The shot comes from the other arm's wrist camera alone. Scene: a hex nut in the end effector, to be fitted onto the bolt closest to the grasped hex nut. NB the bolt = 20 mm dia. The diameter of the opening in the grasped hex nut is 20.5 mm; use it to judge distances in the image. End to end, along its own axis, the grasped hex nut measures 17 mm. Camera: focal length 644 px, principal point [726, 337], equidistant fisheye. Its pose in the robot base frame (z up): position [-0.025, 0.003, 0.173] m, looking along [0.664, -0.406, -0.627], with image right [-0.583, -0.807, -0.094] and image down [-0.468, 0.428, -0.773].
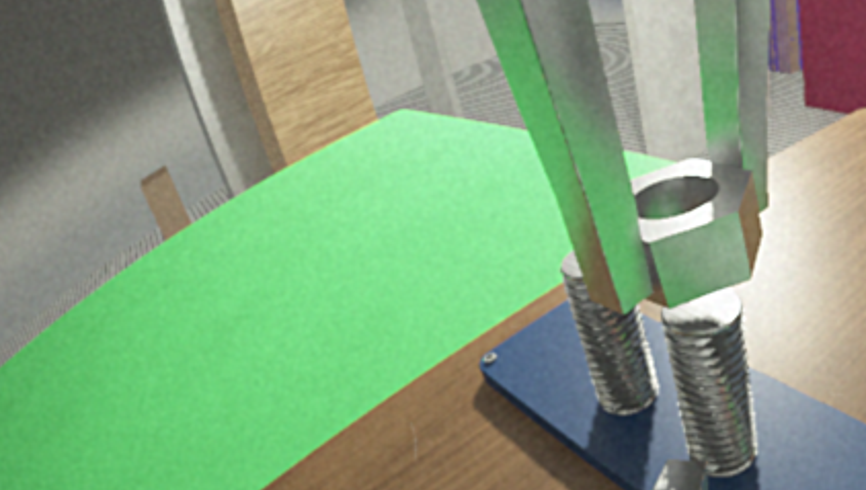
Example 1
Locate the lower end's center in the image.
[690, 260]
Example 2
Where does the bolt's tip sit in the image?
[701, 307]
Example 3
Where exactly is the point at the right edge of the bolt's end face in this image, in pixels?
[739, 301]
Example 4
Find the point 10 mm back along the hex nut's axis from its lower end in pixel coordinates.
[680, 223]
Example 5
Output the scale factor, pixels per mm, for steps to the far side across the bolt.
2.5
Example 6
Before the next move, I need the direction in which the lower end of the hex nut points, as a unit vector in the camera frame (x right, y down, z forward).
[0.19, 0.76, 0.63]
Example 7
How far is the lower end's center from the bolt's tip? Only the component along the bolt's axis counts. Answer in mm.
10.5 mm
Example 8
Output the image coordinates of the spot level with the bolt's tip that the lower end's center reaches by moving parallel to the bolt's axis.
[695, 297]
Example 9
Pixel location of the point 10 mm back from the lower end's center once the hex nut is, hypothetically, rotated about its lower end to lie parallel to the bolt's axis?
[684, 222]
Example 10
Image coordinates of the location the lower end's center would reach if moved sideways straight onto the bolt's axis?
[695, 269]
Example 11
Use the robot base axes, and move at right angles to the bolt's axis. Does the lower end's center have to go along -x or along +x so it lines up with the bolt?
-x
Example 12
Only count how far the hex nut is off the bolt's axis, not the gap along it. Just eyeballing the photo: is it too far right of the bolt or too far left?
It's too far left.
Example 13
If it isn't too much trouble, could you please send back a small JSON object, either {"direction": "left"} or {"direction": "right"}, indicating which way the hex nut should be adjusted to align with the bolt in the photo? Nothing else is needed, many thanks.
{"direction": "right"}
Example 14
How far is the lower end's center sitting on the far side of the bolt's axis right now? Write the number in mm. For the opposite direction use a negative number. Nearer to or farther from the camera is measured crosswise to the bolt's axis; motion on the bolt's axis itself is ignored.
4.1
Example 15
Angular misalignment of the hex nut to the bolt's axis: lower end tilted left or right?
Right
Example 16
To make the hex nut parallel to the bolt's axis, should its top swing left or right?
Right
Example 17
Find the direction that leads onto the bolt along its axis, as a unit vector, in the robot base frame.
[0.00, 0.00, -1.00]
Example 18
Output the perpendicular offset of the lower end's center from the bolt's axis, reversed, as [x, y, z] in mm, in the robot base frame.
[-4.1, 1.1, 0.0]
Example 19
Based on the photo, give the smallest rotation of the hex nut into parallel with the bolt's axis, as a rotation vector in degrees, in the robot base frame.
[5, -3, 0]
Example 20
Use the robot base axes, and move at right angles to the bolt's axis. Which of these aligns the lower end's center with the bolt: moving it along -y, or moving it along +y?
+y
